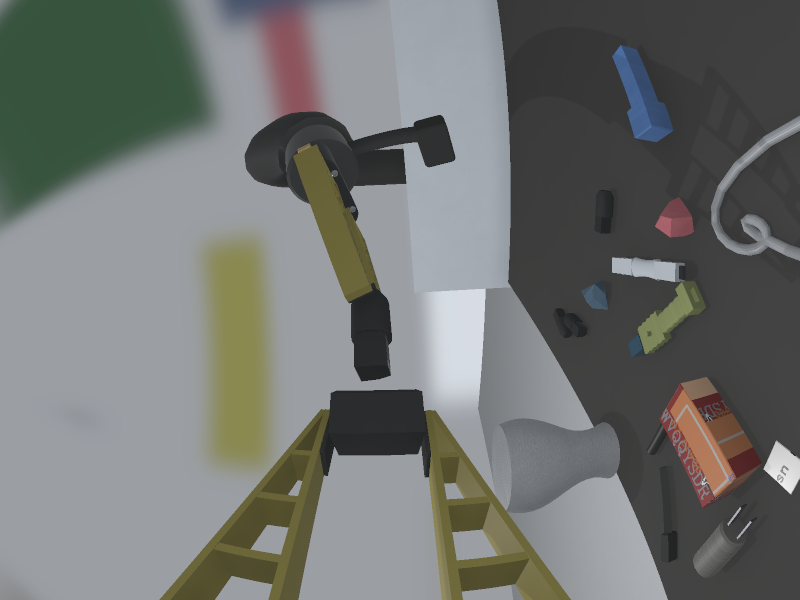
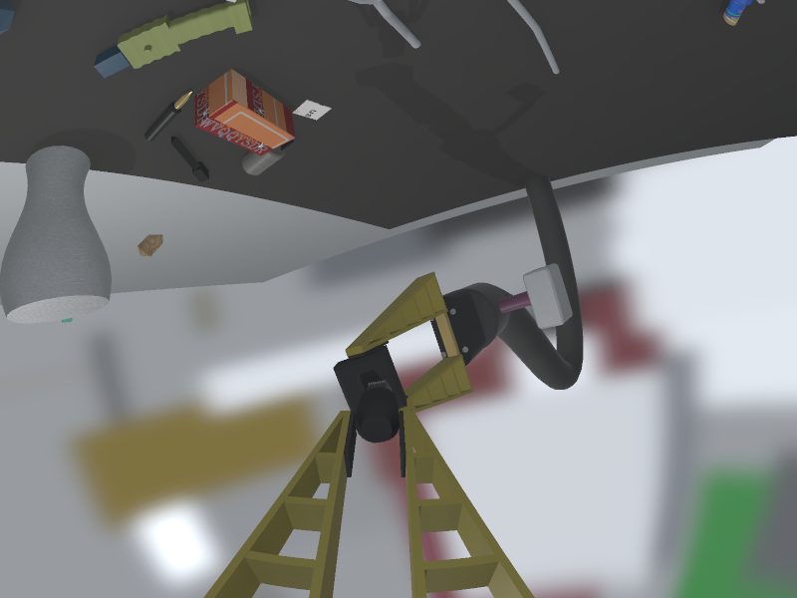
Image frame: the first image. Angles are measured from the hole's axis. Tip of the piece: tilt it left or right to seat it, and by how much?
Left by 2°
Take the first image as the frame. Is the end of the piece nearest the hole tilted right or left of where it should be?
right
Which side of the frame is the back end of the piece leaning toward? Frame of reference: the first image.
Left
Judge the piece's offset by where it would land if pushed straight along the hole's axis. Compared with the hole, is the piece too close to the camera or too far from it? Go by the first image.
Too close
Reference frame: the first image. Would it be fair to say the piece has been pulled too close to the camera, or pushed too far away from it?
pulled
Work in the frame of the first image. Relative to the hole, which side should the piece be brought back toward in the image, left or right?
Right
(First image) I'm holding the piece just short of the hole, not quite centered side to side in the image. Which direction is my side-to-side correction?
Rightward.
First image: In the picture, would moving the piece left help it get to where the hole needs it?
No
